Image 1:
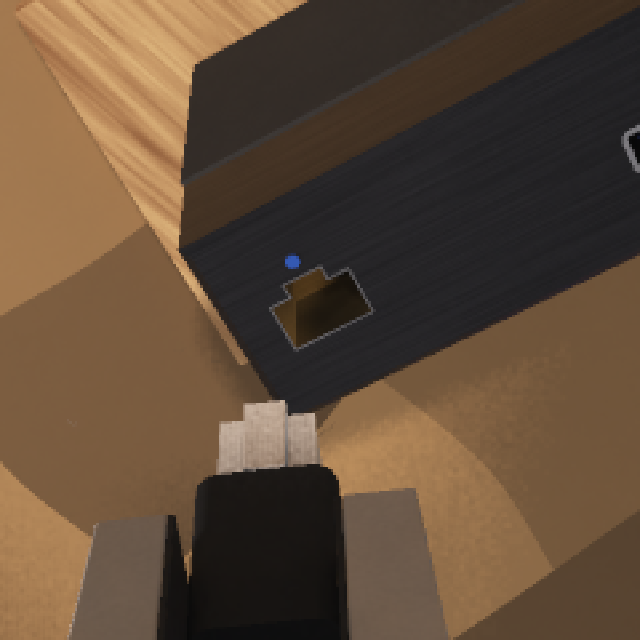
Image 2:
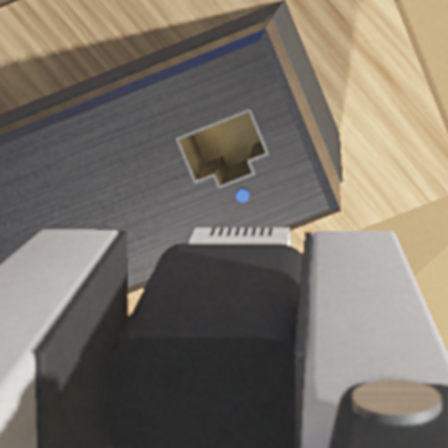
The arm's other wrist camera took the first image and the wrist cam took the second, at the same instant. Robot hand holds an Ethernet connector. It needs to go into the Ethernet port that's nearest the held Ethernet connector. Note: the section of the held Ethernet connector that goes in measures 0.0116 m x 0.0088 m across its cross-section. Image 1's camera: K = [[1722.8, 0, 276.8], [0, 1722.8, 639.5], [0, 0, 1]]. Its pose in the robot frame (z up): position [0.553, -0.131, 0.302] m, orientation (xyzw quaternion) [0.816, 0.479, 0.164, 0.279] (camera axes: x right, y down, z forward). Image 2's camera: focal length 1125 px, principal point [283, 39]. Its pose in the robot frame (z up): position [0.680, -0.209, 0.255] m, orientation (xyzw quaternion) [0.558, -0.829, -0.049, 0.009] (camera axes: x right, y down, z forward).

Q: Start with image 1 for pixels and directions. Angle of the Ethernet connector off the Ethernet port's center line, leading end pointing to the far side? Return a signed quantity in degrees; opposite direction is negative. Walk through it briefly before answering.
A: Leading end at [270, 440]
30 mm back along its center line: [269, 583]
If it were straight, that would be at [269, 583]
The difference has a component of 0.0 px to the far side
At about 7.46 px/mm, that's 0.0 / 7.46 = 0.0 mm
Its rear end leans asin(0.0 / 30) = 0° that way
Answer: 0
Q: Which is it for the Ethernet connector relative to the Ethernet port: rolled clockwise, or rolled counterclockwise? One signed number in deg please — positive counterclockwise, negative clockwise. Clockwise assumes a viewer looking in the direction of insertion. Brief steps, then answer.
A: Across its leading end, its midline runs from [223, 445] to [317, 435]
Matched to the Ethernet port, that would run from [229, 460] to [312, 420]
So it's rolled about 22° clockwise
Answer: -22
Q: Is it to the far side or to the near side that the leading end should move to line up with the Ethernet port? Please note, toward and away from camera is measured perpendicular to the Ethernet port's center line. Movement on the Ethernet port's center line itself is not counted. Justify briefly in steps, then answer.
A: Leading end at [270, 440], Ethernet port at [321, 309]
Gap along the axis ≈ 43.5 mm
Pushed straight in, it lands at [271, 281]
Its miss has a component of 29.3 px to the near side
Scale that way ≈ 6.38 px/mm
Offset = 29.3 / 6.38 = 4.6 mm
Answer: Far side
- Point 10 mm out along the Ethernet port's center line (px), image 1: [323, 342]
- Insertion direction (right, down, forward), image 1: [0.00, -0.61, 0.79]
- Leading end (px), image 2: [243, 253]
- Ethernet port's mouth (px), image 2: [222, 146]
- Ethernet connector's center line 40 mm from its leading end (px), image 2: [209, 381]
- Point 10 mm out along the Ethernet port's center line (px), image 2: [216, 158]
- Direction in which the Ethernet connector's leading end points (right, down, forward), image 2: [0.04, -0.09, 1.00]
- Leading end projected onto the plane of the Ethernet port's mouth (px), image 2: [263, 178]
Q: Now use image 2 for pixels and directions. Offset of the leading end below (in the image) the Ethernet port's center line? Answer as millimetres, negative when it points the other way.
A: 5.3
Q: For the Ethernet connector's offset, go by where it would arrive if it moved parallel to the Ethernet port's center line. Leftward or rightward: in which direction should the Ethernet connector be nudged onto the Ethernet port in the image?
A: Leftward
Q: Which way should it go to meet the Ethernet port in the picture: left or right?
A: Left
